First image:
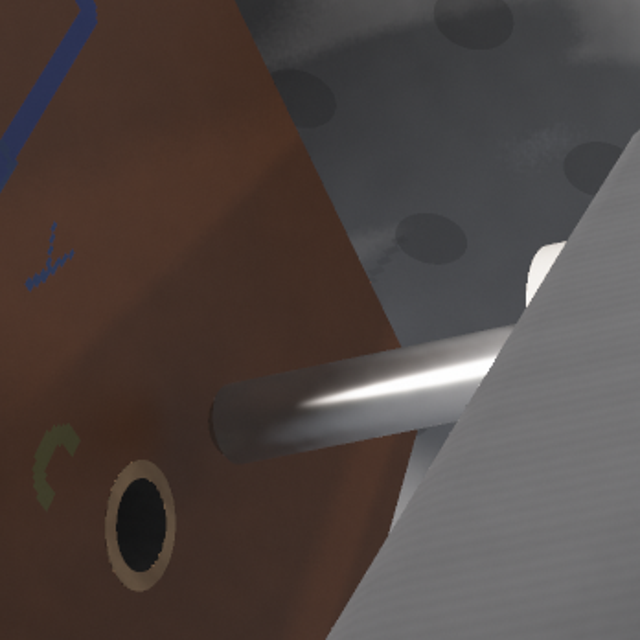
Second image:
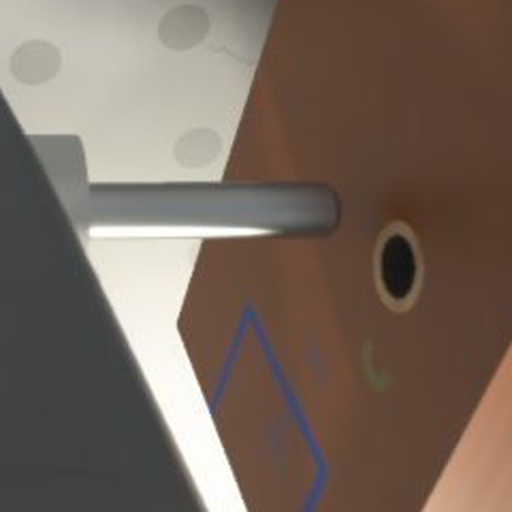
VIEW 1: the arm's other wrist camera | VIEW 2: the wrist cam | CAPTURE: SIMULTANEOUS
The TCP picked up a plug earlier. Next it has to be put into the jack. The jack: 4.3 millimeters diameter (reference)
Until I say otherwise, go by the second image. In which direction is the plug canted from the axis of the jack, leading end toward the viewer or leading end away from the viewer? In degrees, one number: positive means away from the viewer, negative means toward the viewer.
-6
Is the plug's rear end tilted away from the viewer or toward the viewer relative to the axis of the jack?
away
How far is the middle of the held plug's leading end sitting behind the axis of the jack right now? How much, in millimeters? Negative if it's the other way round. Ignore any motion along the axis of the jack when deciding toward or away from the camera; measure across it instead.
4
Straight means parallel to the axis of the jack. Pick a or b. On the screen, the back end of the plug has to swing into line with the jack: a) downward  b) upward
b
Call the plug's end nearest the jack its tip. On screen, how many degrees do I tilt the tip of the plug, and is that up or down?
3°, down
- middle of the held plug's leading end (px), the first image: [224, 426]
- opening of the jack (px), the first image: [140, 525]
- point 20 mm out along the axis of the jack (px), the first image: [556, 491]
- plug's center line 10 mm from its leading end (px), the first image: [413, 387]
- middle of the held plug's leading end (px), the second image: [333, 209]
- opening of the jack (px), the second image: [398, 266]
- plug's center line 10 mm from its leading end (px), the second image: [191, 210]
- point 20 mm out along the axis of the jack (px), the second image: [102, 254]
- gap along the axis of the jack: 2 mm
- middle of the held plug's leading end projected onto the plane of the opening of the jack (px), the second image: [363, 211]
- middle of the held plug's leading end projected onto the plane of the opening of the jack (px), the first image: [182, 430]
